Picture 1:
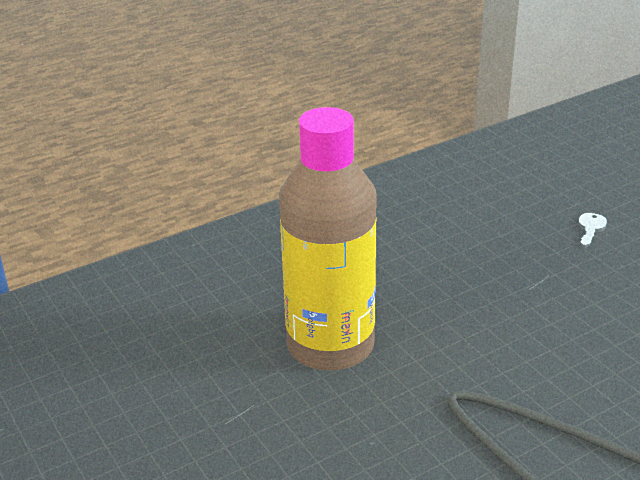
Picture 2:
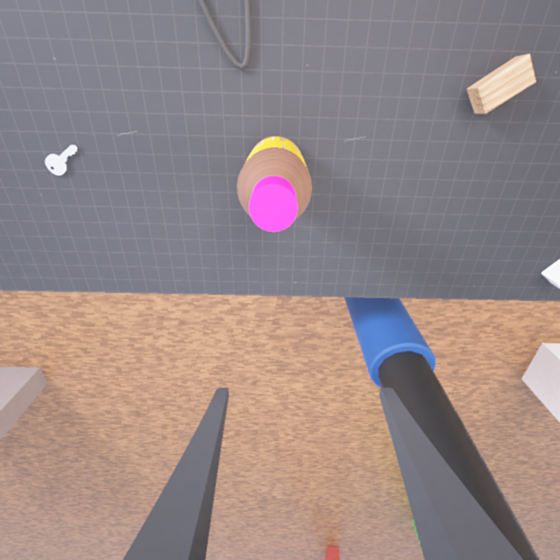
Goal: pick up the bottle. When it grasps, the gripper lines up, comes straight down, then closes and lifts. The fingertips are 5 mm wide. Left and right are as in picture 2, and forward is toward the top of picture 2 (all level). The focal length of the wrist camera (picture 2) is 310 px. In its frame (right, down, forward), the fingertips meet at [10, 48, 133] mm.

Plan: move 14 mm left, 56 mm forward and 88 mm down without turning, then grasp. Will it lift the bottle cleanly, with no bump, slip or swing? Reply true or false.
true
